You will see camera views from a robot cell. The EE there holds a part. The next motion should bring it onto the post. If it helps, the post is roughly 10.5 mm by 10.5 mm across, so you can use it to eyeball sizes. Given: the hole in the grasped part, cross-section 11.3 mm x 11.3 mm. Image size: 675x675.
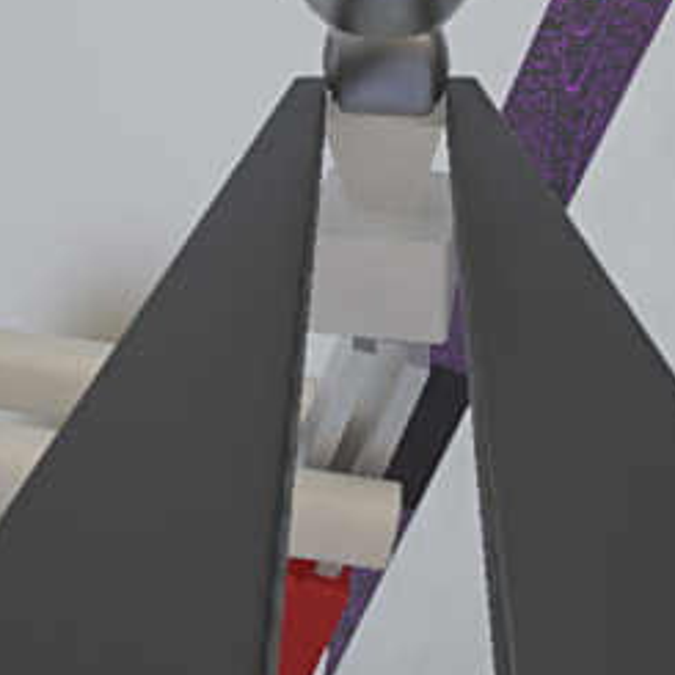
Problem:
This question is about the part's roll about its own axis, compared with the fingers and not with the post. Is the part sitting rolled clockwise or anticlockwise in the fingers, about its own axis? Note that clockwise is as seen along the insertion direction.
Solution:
Clockwise
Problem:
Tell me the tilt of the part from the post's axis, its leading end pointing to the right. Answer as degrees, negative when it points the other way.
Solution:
19
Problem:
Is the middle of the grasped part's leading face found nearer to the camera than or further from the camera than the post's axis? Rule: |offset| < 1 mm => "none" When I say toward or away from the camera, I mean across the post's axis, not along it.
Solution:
Nearer
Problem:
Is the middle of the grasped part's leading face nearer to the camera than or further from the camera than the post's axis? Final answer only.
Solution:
Nearer
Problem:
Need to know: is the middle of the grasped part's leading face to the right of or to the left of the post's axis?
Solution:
Left
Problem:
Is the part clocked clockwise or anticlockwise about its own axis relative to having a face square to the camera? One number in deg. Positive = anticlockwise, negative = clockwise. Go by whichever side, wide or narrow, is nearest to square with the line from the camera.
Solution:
-8
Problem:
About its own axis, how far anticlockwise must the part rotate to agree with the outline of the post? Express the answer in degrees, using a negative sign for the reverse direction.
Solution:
8
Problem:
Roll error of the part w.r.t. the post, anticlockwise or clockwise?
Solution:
Clockwise
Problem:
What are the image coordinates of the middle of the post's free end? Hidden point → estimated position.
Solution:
(391, 332)
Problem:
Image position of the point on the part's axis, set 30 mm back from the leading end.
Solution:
(385, 85)
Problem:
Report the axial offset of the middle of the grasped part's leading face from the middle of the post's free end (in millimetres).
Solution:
5.9 mm
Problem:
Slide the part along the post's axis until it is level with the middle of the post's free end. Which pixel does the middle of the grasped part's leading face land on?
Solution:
(371, 334)
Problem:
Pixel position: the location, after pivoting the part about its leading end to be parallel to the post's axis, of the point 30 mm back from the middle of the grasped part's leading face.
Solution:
(468, 104)
